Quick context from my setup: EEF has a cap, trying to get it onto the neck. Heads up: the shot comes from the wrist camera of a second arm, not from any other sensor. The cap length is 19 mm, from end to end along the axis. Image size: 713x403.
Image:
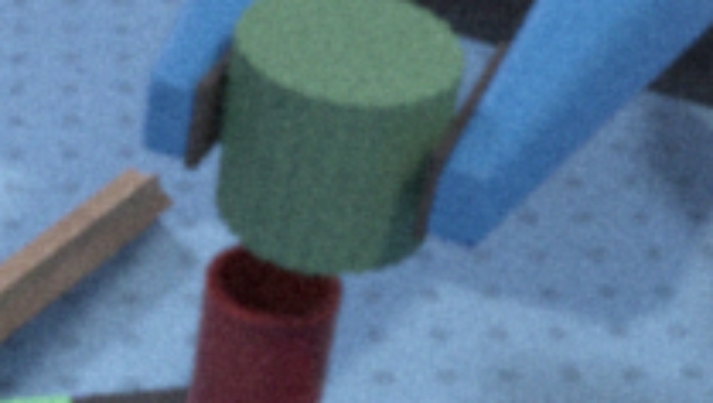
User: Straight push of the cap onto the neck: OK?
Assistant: Not yet. Shift the cap 0.0036 m to the left and 0.0013 m away from the viewer. Then push it straight on.
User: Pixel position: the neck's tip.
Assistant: (274, 279)
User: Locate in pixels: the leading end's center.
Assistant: (322, 209)
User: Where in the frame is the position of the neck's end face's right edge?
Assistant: (343, 291)
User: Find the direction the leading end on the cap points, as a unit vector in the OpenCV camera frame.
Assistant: [-0.12, 0.73, 0.67]
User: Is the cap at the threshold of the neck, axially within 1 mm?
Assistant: No
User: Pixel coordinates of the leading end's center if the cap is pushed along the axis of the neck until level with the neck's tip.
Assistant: (307, 293)
